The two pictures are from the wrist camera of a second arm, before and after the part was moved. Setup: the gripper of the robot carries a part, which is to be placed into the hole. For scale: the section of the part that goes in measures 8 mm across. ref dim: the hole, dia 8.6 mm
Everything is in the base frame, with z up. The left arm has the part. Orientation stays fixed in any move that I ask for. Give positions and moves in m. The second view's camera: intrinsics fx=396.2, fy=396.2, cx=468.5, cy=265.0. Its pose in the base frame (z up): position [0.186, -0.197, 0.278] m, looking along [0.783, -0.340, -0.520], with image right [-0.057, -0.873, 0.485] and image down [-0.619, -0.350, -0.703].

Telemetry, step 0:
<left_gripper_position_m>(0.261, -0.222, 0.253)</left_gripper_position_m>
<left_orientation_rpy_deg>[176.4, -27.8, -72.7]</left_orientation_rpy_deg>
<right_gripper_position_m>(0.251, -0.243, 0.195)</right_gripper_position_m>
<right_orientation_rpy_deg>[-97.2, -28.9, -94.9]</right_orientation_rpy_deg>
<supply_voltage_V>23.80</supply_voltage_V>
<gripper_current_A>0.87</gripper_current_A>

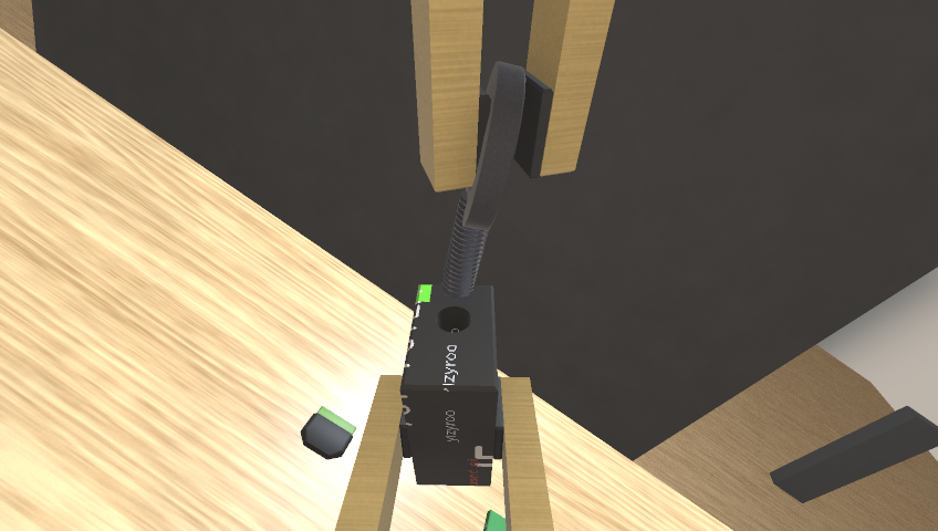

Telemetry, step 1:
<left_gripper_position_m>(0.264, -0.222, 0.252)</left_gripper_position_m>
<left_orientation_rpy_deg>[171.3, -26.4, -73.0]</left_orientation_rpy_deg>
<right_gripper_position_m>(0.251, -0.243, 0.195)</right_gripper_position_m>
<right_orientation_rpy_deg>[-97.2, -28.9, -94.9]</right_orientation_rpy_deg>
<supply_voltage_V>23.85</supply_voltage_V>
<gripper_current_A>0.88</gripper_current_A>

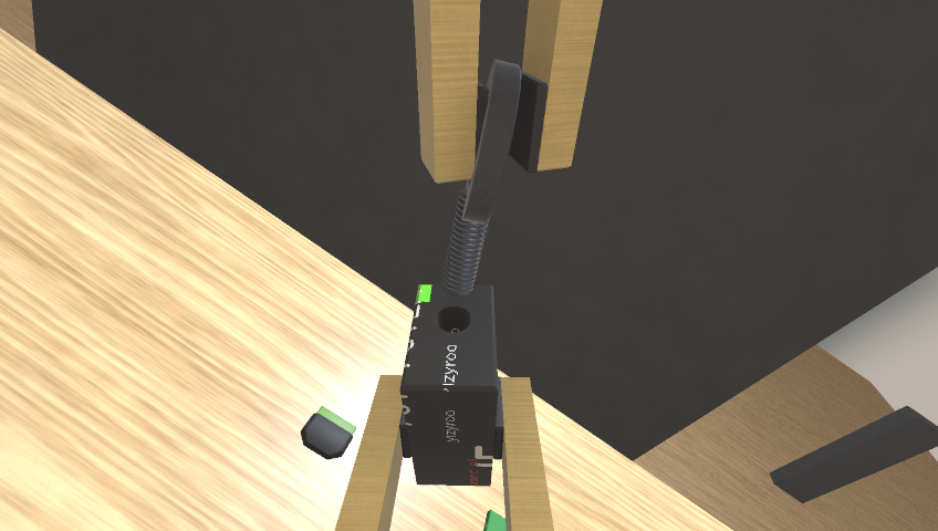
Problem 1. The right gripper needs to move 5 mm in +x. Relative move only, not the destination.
(0.005, 0.000, 0.000)
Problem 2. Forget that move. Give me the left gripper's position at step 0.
(0.261, -0.222, 0.253)
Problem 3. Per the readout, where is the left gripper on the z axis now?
0.252 m
